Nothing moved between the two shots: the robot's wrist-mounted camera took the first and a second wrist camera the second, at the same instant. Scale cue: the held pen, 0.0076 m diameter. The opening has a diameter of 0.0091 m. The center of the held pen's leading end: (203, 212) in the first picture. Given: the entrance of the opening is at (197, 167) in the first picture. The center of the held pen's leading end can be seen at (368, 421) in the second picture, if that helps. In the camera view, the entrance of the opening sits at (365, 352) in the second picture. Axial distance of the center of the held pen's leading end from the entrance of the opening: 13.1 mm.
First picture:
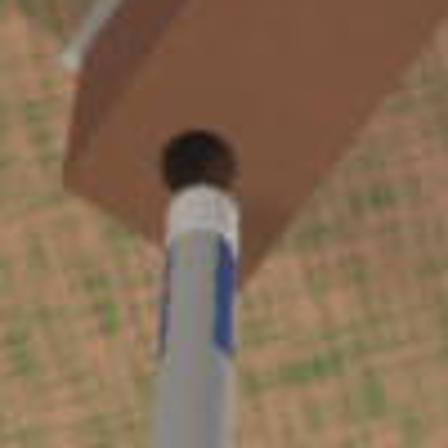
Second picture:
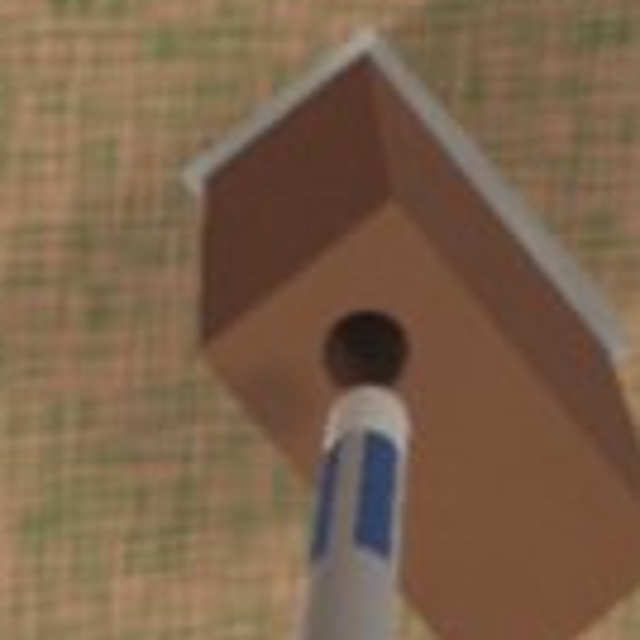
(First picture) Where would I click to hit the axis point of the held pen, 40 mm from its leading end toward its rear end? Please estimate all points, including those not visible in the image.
(192, 418)
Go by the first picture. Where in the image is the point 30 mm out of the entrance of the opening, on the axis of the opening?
(196, 272)
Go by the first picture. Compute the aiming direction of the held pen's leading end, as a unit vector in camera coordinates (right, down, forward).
[-0.02, -0.62, 0.79]
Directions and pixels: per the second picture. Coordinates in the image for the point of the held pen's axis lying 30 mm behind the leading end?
(351, 578)
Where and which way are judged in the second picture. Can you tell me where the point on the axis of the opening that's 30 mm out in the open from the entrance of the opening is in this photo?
(385, 508)
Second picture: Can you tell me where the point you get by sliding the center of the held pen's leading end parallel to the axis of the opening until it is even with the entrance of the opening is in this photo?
(361, 358)
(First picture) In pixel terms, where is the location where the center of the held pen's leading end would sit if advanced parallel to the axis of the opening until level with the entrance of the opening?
(203, 169)
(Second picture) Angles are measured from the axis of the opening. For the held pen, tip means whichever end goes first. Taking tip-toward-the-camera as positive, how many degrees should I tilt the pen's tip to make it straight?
4 degrees
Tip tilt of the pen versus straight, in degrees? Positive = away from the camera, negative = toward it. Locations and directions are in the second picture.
+4°
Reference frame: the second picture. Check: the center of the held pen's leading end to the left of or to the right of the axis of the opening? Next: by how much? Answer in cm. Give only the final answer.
Left, 0.1 cm
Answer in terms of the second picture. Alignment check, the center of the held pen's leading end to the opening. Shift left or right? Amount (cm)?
Right, 0.1 cm
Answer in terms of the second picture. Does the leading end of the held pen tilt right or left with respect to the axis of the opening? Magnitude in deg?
Right, 6°
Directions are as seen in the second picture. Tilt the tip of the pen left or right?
Left
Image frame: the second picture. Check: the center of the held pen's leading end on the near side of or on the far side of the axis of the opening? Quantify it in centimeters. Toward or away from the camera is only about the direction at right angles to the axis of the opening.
0.0 cm
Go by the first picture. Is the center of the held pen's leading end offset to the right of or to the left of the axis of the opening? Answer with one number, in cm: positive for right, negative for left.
0.1
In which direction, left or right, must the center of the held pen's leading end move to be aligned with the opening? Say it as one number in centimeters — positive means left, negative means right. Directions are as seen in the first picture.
0.1
